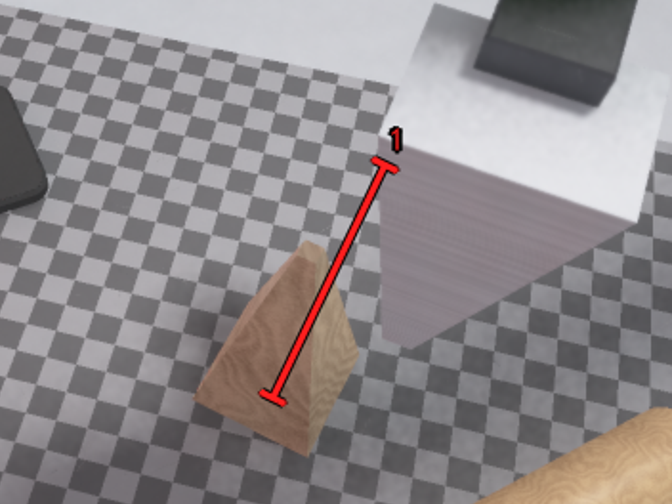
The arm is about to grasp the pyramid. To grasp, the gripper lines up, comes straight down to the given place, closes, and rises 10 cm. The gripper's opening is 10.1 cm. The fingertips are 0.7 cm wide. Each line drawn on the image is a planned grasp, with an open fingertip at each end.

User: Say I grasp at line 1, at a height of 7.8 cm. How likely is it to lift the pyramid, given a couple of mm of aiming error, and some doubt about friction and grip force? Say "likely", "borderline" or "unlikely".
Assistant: likely
